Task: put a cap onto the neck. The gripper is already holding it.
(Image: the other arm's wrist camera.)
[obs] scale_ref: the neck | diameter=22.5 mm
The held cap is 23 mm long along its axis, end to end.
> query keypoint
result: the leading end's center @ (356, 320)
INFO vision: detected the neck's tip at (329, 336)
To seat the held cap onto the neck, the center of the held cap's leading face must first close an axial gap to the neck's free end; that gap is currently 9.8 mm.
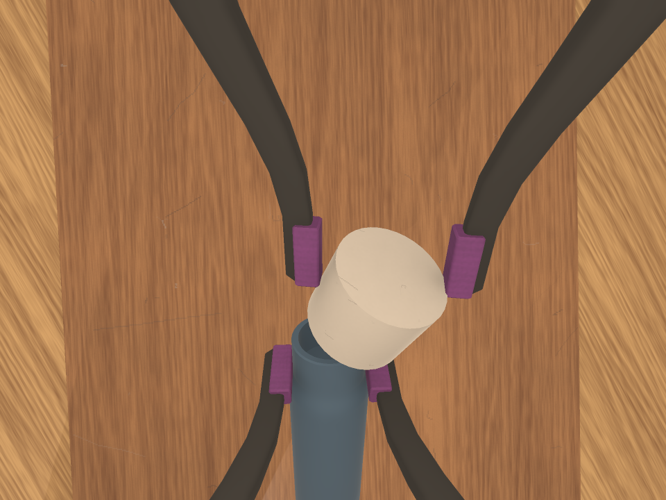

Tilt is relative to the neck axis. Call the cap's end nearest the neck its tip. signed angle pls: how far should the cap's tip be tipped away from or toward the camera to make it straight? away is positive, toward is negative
-19.5°
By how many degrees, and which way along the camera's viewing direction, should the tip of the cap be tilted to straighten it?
19.5° toward the camera
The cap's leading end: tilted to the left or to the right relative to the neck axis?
left
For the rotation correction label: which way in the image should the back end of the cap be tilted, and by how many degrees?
Left, 19.4°
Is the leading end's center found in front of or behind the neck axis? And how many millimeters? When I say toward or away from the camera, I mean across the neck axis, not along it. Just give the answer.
in front, 3.9 mm
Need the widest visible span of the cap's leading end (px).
104 px
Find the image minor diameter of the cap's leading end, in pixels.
82 px
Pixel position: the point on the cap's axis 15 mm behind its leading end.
(379, 290)
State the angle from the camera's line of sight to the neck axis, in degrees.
48.1 deg
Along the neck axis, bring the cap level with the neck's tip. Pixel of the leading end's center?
(354, 347)
